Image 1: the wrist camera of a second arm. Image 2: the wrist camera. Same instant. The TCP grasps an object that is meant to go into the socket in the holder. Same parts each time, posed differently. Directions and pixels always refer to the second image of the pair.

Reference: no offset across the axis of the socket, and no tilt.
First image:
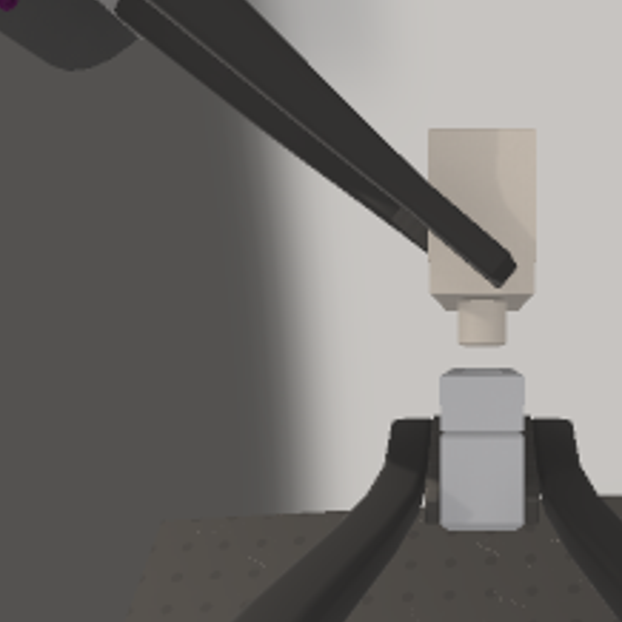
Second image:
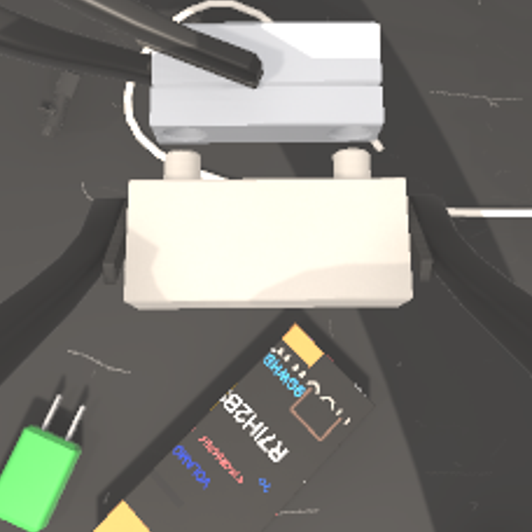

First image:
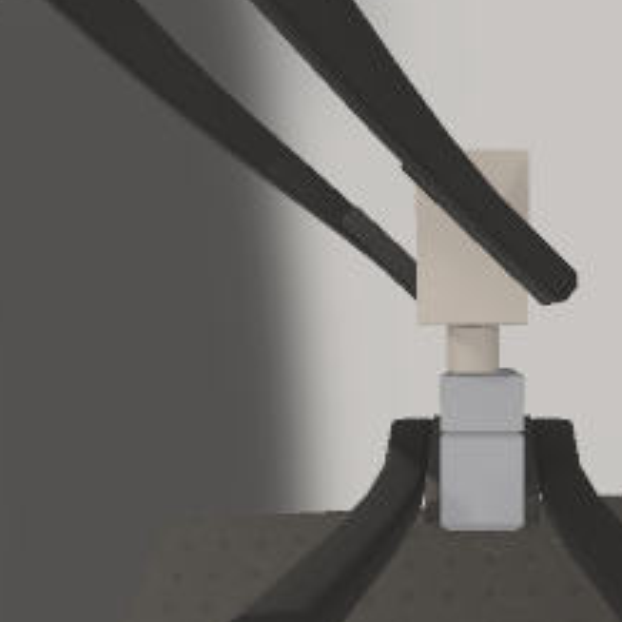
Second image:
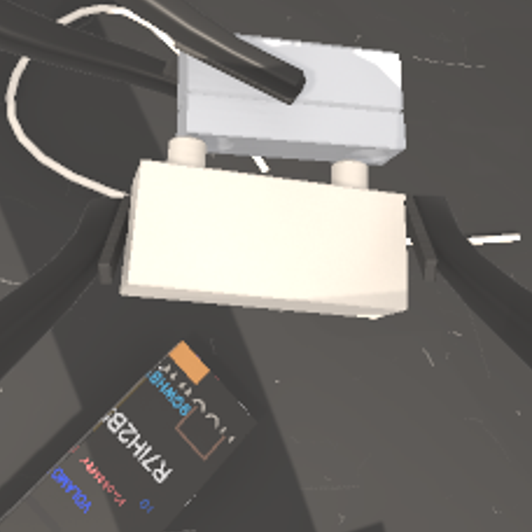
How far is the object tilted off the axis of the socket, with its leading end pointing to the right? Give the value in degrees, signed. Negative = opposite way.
4

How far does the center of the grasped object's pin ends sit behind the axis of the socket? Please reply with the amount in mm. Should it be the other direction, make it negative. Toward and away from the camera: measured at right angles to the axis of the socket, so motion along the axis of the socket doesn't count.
-3.4

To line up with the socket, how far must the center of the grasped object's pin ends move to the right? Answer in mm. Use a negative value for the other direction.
5.0

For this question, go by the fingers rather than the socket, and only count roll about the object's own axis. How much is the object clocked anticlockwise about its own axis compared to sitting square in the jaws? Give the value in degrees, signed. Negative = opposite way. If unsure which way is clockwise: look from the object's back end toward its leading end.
-16

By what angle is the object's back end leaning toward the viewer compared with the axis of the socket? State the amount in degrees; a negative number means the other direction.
1
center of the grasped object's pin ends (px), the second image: (270, 153)
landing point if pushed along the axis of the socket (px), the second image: (270, 146)

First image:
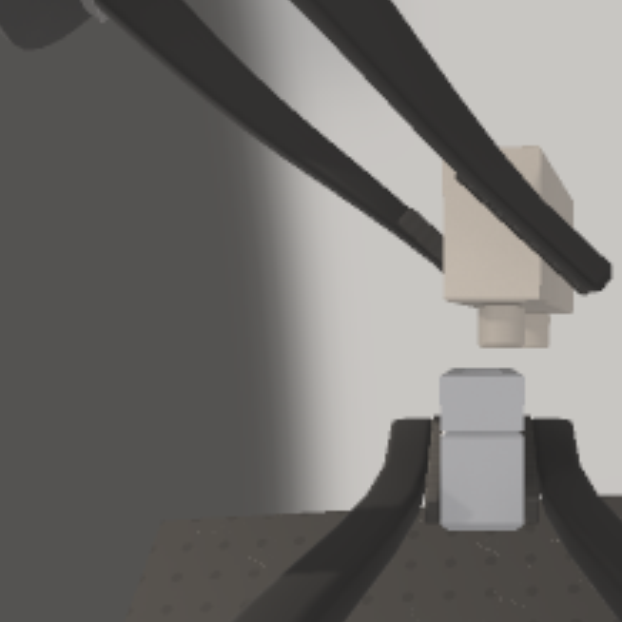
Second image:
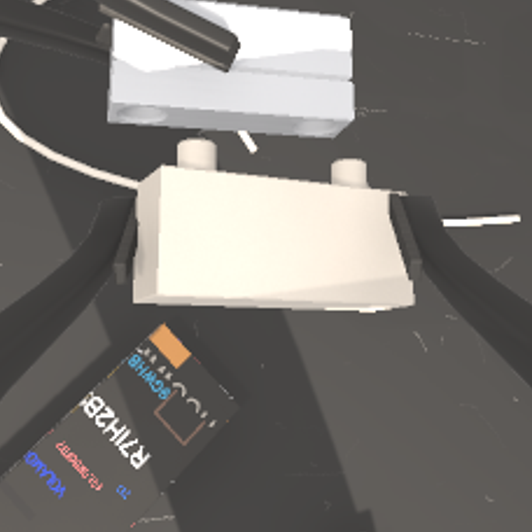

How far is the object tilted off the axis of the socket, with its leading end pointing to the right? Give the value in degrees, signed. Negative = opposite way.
0

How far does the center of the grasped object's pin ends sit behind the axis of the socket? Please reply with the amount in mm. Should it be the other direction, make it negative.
10.2

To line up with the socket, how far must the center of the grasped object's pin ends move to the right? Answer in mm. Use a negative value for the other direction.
-10.4

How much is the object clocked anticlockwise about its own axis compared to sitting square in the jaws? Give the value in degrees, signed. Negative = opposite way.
-26

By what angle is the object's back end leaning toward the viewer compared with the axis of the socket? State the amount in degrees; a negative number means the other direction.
0
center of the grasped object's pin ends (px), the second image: (276, 153)
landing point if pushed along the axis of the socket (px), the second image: (275, 135)

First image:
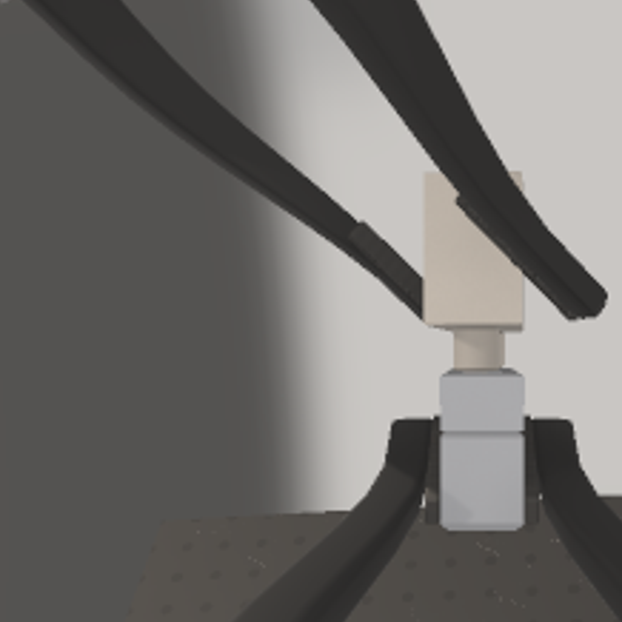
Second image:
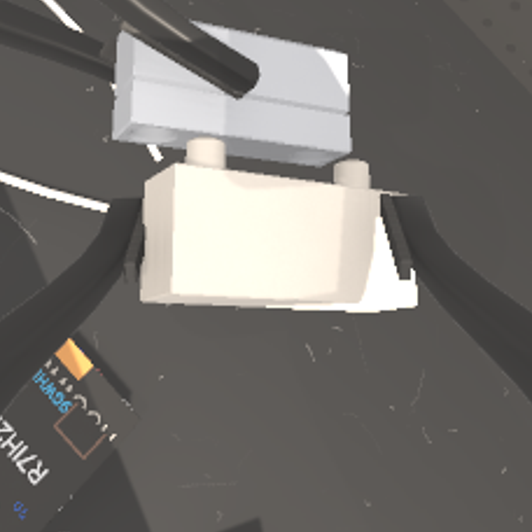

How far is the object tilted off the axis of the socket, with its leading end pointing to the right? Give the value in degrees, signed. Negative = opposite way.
0

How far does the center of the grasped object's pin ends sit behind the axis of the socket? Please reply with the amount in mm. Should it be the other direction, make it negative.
5.2

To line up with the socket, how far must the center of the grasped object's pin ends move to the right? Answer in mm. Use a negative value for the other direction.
-10.9

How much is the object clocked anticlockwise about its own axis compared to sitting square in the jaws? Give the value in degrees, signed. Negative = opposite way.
-30

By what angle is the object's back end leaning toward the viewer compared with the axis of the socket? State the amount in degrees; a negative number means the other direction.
0
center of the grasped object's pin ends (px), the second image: (282, 153)
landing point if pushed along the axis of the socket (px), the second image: (282, 152)
